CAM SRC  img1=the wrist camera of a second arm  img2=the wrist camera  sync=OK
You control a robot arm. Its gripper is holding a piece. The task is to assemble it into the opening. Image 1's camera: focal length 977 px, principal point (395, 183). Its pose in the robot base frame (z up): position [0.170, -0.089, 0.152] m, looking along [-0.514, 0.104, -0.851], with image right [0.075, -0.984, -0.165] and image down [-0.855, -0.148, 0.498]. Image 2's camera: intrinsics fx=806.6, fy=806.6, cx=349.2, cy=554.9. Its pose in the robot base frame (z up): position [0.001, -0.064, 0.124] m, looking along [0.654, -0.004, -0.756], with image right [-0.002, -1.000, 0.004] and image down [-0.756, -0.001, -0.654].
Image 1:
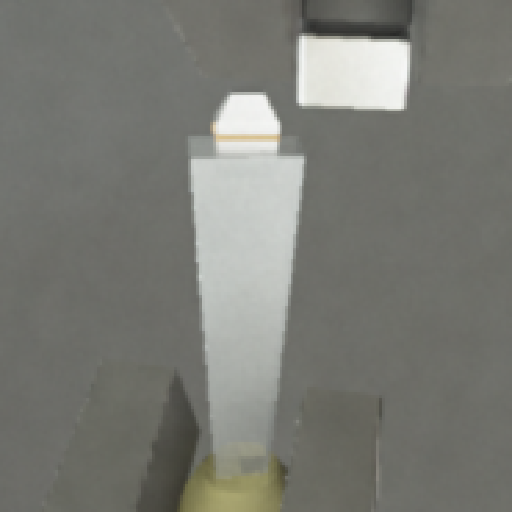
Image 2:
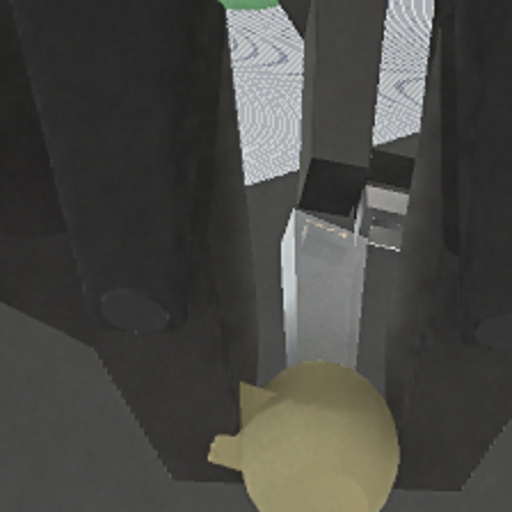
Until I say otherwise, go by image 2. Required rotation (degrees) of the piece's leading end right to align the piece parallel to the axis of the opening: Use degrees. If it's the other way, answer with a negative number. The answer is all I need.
+1
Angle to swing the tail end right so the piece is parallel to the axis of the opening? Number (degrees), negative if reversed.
-1
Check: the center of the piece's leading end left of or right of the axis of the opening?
Left
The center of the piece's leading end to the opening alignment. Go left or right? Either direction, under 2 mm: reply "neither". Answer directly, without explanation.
Right
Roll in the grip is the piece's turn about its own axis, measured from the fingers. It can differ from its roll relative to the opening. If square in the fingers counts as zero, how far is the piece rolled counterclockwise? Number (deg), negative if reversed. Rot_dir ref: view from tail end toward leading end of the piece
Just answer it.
-19
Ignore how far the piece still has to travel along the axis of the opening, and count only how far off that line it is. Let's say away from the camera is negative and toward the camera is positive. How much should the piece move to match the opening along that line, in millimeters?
-2.4 mm
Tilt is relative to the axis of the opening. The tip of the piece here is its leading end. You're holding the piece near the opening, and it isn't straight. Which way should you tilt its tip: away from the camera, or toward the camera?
toward
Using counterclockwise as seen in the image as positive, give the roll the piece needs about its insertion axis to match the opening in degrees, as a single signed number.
9
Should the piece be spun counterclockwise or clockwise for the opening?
Counterclockwise
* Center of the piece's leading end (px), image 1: (246, 92)
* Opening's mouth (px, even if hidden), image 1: (351, 90)
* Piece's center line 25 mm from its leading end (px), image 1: (243, 295)
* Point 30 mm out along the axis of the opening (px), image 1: (338, 314)
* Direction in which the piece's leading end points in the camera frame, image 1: [0.08, -0.90, -0.42]
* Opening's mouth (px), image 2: (392, 236)
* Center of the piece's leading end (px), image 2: (324, 226)
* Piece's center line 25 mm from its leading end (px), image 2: (323, 297)
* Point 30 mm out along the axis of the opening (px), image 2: (400, 344)
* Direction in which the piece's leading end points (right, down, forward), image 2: [-0.01, -0.68, 0.73]
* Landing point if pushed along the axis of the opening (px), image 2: (324, 223)
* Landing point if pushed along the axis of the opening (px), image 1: (246, 84)
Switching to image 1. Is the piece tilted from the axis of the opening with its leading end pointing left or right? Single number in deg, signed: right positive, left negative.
+1
